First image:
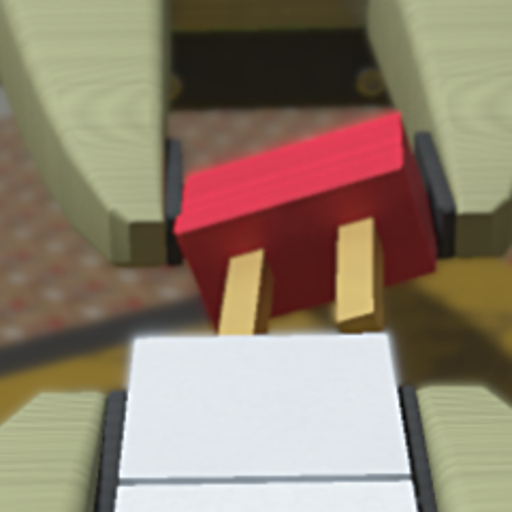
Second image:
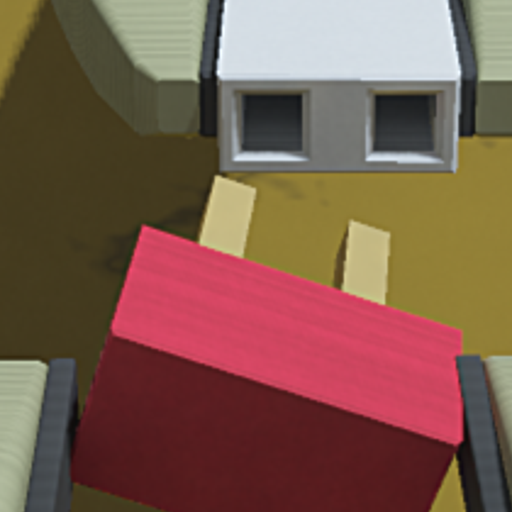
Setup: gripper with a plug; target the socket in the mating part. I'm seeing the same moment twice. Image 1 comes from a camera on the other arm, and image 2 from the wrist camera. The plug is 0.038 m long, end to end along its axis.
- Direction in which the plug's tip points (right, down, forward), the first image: [-0.04, 0.47, -0.88]
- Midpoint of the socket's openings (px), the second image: (338, 125)
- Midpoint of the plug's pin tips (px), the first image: (299, 350)
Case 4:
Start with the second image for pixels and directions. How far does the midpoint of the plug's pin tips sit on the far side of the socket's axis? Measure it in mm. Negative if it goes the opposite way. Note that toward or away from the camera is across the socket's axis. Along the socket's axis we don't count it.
4
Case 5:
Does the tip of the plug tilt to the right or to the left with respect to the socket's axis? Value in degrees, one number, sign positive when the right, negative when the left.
4
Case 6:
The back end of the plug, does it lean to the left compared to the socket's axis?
Yes
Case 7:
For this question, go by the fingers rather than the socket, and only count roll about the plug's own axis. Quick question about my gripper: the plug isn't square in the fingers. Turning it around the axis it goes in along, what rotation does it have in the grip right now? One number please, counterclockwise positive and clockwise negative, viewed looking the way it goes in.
-18°
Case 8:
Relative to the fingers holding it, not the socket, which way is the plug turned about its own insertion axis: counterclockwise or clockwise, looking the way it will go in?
Clockwise
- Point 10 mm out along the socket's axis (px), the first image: (260, 329)
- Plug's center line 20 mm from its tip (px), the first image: (305, 259)
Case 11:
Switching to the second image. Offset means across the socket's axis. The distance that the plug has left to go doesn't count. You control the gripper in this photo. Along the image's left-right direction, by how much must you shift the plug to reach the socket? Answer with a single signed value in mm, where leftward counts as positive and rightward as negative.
-4 mm
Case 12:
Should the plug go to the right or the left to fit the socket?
It should go to the right.
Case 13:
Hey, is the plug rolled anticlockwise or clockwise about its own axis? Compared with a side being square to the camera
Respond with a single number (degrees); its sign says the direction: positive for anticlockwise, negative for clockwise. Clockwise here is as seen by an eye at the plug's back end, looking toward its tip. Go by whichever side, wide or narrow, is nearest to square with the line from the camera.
-10
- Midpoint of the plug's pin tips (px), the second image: (296, 222)
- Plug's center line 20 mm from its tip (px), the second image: (278, 337)
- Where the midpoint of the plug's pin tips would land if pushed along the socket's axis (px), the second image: (297, 162)
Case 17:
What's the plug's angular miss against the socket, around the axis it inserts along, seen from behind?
18 degrees clockwise
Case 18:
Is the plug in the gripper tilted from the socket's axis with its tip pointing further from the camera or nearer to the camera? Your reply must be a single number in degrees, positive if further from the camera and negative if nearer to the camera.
0
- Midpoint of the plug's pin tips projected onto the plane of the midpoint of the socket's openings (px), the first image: (304, 417)
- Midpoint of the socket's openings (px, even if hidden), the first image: (261, 382)
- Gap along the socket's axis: 12 mm
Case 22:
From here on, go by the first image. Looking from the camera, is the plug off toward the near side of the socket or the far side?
Far side
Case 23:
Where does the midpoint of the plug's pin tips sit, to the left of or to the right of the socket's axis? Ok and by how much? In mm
4 mm right
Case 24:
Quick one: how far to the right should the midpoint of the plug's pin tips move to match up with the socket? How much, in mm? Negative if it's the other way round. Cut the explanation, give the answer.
-4
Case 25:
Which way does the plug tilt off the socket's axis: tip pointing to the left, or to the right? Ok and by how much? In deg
4° left
